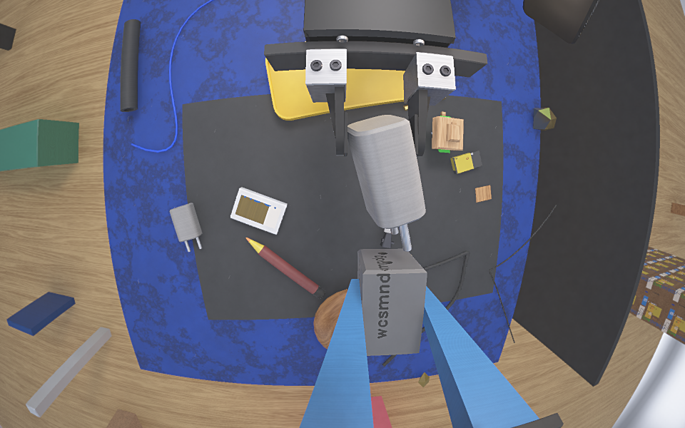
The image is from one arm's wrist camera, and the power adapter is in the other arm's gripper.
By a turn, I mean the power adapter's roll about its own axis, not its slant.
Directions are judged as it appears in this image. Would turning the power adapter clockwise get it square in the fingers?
yes
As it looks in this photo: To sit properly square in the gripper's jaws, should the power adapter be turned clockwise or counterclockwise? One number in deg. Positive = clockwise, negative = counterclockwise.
11.0
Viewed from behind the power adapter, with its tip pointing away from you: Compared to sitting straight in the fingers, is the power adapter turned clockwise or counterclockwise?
counterclockwise
